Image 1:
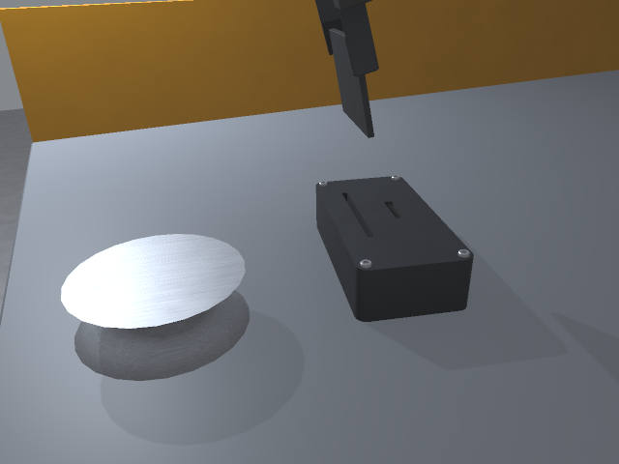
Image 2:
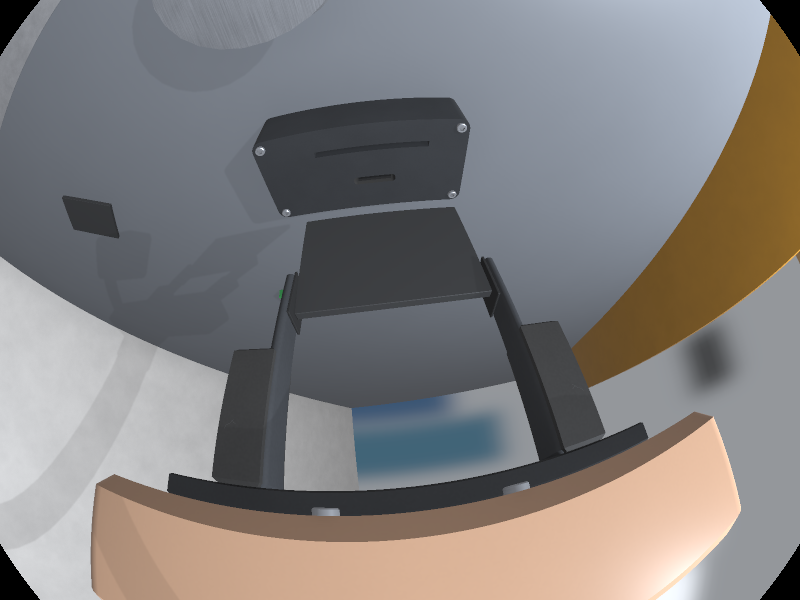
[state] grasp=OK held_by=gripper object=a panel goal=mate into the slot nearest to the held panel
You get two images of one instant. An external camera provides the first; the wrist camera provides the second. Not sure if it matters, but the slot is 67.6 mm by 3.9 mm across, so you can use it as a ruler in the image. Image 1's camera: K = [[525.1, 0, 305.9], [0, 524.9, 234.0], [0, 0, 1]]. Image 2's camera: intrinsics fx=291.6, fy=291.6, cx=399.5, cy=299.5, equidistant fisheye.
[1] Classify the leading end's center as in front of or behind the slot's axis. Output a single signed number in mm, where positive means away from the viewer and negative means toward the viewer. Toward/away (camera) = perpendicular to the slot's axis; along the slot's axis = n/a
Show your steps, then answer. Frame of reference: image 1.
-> Image 1: leading end at [357, 122], slot at [356, 212]
Image 2: leading end at [381, 215], slot at [371, 147]
Let g be the gap along the axis, d the offset away from image 1's camera, and s the offset to the right in image 1
s ≈ -0.6 mm
In image 1 it looks 52.7 mm out along the axis: 0.91 g + 0.42 d = 52.7
In image 2 it looks 1.9 mm across the axis (right is positive): 0.97 d - 0.23 s = 1.9
Solving: g = 57.1 mm, d = 1.8 mm
Answer: 1.8
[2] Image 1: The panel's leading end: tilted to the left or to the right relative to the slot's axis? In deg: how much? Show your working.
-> Leading end at [357, 122]
50 mm back along its center line: [342, 34]
If it were straight, that would be at [359, 32]
The difference has a component of 16.5 px to the left
At about 1.85 px/mm, that's 16.5 / 1.85 = 8.9 mm
Its tail end leans asin(8.9 / 50) = 10° that way, so its leading end points to the right
Answer: 10° right
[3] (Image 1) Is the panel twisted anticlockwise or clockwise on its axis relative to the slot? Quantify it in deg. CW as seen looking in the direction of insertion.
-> 1° clockwise
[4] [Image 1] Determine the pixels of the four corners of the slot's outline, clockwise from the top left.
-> [341, 193], [347, 192], [374, 236], [367, 237]
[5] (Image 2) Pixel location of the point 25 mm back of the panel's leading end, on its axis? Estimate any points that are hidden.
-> [387, 252]
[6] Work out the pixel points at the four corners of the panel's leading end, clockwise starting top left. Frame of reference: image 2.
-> [306, 221], [454, 206], [453, 212], [308, 227]
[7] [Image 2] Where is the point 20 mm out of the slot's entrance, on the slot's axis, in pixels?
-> [373, 167]
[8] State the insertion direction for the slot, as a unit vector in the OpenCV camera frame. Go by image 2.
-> [-0.11, -0.88, 0.46]
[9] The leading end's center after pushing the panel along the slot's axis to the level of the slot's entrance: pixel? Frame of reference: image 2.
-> [374, 147]
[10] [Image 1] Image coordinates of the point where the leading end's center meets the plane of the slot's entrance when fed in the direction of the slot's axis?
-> [355, 211]
